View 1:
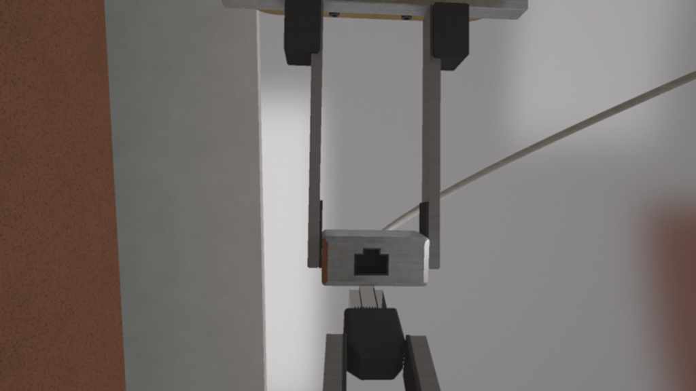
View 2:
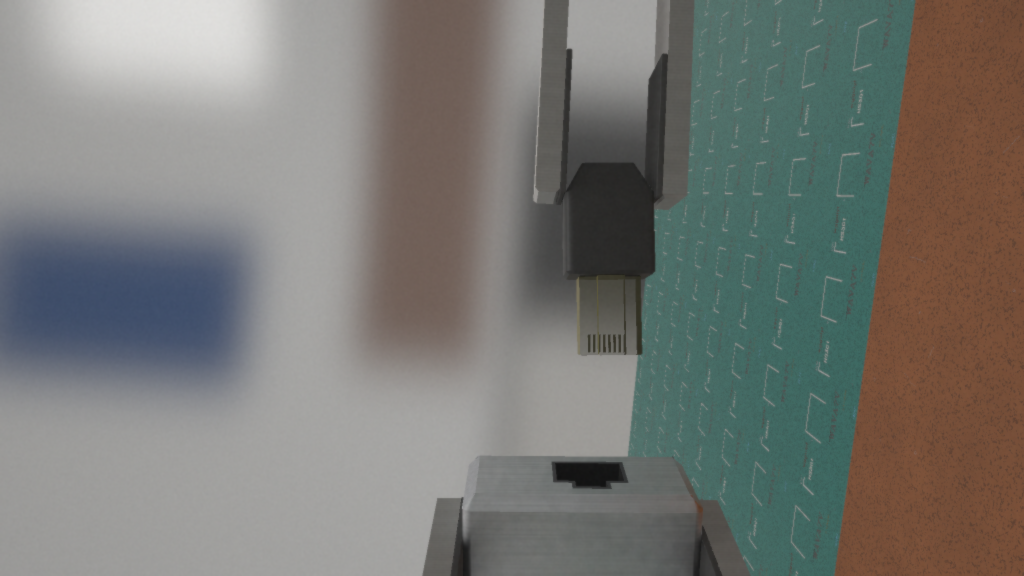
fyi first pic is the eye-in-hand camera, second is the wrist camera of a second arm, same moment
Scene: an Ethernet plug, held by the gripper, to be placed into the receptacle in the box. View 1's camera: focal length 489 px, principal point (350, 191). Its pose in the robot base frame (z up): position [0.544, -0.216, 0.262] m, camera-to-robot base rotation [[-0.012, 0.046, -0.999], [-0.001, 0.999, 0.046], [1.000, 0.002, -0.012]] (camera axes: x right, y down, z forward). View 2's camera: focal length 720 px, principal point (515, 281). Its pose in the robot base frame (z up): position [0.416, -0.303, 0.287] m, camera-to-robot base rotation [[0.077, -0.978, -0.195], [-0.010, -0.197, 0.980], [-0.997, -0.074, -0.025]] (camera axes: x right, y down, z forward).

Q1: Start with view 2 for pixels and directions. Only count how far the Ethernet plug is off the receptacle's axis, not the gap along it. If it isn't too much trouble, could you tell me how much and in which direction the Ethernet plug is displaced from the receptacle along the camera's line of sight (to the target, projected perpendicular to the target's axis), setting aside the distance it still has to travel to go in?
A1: 7.9 mm away from the camera
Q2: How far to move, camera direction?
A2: 7.9 mm toward the camera.
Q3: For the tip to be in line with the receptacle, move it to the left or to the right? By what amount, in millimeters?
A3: 3.2 mm left
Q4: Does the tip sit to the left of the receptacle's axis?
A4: No
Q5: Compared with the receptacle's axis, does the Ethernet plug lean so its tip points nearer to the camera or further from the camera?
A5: Nearer
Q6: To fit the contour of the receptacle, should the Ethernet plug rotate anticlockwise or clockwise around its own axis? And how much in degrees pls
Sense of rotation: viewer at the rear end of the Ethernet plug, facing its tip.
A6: 0°
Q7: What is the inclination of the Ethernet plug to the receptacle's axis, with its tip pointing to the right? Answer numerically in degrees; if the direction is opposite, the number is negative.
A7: +2
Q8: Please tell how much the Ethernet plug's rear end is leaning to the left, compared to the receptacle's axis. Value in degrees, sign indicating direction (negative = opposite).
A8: +2
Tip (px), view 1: (365, 297)
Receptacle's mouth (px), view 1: (371, 264)
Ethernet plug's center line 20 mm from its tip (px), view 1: (371, 332)
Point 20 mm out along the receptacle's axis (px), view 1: (377, 275)
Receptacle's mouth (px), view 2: (588, 472)
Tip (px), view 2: (609, 355)
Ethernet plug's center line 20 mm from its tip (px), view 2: (607, 251)
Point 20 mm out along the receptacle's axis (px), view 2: (591, 369)
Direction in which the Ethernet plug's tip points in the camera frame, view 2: [0.00, 1.00, -0.10]
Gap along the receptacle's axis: 20.4 mm
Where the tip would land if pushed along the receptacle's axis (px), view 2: (606, 454)
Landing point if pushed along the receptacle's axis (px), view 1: (360, 283)
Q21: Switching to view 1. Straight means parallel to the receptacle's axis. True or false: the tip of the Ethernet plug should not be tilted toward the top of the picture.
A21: True
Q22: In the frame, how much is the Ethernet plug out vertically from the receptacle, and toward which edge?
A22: 7.4 mm, toward the bottom edge
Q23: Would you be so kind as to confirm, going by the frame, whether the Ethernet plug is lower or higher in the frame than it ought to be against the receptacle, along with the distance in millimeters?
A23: Lower, 7.4 mm
